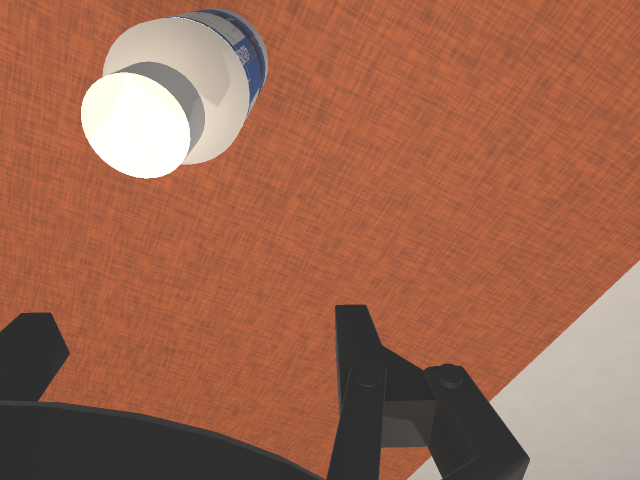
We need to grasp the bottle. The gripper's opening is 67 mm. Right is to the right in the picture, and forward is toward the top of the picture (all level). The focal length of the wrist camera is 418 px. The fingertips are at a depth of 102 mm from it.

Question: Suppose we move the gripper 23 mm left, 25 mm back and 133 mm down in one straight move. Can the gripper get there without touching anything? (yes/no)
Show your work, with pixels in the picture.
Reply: Path of the gripper's tip: [198, 330] to [220, 193]
Height above the table: 151 mm to 18 mm
After 90 mm, the body of the gripper hits the bottle at [154, 177].
Answer: no
